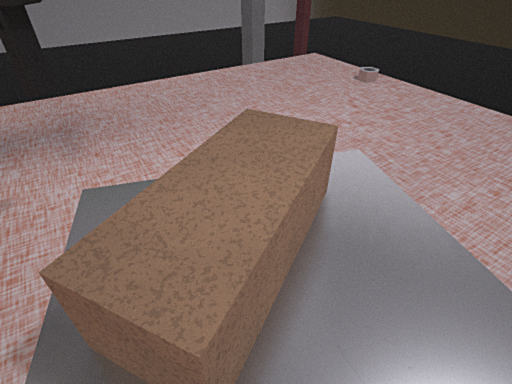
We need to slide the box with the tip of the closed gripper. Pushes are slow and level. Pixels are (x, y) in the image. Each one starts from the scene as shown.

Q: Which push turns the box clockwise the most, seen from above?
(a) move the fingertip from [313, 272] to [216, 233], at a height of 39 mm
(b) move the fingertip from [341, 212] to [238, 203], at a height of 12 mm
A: (a)
